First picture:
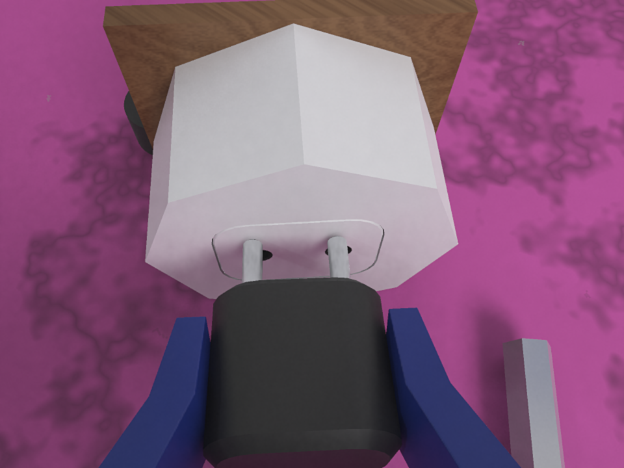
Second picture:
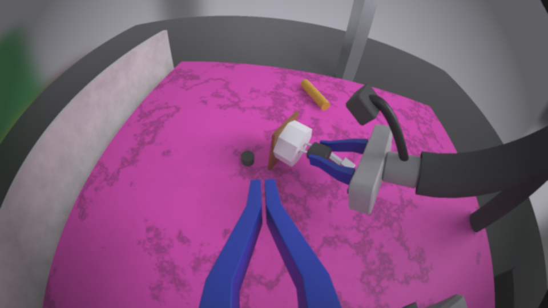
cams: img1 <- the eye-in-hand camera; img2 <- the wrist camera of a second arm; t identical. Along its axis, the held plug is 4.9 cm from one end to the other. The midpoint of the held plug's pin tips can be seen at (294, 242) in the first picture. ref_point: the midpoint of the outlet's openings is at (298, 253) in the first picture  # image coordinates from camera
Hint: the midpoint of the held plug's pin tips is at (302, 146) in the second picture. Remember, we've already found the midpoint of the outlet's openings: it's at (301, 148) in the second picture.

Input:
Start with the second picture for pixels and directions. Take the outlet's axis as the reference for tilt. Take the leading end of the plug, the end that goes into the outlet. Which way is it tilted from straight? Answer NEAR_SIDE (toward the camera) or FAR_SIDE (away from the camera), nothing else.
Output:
FAR_SIDE
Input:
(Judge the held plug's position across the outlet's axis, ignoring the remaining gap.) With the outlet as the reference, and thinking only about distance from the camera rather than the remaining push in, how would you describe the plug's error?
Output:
Closer to the camera than the target
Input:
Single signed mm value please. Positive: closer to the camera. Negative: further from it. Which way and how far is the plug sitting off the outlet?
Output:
6.2
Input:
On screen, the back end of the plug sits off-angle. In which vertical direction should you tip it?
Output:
Down
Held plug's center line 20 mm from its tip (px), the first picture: (297, 319)
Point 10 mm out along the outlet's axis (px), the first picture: (301, 292)
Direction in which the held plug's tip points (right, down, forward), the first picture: [-0.05, -0.78, 0.62]
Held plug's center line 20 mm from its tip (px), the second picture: (312, 150)
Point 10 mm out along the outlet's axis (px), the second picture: (306, 151)
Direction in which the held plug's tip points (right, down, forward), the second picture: [-0.80, -0.36, 0.48]
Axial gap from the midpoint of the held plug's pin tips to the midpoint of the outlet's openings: 0.7 mm
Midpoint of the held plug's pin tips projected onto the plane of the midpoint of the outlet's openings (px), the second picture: (302, 146)
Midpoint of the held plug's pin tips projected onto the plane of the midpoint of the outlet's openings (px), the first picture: (294, 239)
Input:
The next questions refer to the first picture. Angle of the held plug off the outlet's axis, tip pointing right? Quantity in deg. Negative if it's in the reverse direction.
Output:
1
